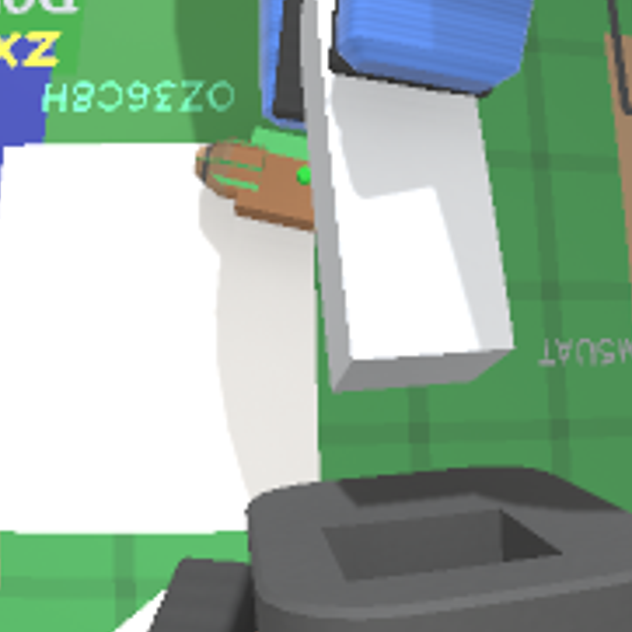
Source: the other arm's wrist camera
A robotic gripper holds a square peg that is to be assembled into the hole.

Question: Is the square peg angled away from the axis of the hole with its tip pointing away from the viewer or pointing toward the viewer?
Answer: toward
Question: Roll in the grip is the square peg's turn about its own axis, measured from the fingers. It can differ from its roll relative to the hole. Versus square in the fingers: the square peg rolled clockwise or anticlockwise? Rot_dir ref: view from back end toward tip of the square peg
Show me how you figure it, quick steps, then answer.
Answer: Across its tip, its midline runs from [341, 377] to [491, 366]
Square in the fingers, that would run from [344, 374] to [486, 368]
So it's rolled about 10° clockwise
Answer: clockwise
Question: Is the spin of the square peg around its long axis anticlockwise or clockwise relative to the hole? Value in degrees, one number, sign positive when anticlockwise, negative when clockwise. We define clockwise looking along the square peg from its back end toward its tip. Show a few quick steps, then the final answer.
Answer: Across its tip, its midline runs from [341, 377] to [491, 366]
Matched to the hole, that would run from [340, 378] to [491, 365]
So it's rolled about 2° anticlockwise
Answer: 2
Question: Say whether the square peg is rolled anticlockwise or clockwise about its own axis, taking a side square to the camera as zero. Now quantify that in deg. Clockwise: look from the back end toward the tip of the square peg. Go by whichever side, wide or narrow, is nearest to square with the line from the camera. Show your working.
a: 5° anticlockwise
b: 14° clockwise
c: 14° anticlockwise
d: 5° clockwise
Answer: Across its tip, its midline runs from [341, 377] to [491, 366]
Square to the camera, that would run from [340, 381] to [494, 362]
So it's rolled about 14° anticlockwise
Answer: c
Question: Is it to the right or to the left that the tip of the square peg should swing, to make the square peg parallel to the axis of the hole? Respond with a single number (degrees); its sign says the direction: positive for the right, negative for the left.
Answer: -4
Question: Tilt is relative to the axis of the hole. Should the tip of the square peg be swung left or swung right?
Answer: It should be swung left.
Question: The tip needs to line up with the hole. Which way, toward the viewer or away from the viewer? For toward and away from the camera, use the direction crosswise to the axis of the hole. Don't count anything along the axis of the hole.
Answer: toward
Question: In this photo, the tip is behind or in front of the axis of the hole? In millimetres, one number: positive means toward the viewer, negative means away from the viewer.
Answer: -13.5
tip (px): [417, 371]
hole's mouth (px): [432, 541]
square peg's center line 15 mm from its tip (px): [395, 194]
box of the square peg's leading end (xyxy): [331, 348, 514, 392]
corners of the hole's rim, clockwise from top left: [320, 528], [500, 508], [564, 553], [346, 581]
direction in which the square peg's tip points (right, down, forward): [0.12, 0.97, -0.21]
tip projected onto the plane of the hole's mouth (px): [425, 497]
